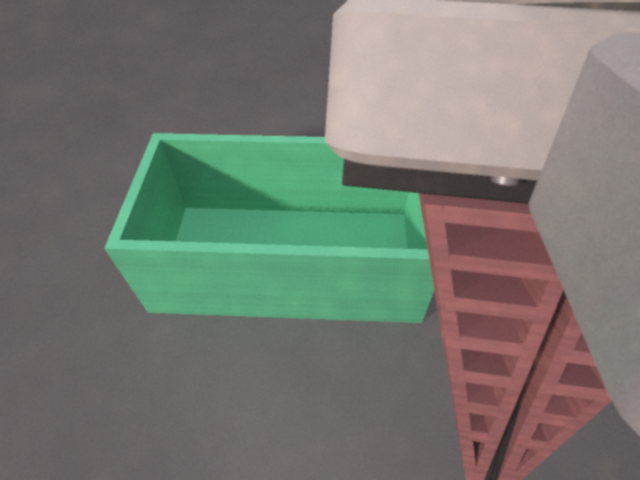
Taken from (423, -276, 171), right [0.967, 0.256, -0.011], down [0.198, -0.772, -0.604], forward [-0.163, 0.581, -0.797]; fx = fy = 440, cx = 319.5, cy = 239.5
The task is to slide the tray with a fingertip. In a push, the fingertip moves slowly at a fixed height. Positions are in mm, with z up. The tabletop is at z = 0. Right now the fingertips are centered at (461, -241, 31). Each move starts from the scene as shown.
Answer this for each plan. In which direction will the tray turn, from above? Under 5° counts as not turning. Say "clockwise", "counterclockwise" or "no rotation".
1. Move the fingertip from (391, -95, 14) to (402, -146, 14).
clockwise
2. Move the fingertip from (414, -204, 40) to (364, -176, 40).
clockwise
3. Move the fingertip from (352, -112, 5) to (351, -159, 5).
counterclockwise
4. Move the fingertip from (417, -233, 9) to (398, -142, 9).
counterclockwise
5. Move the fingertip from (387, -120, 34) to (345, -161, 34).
counterclockwise
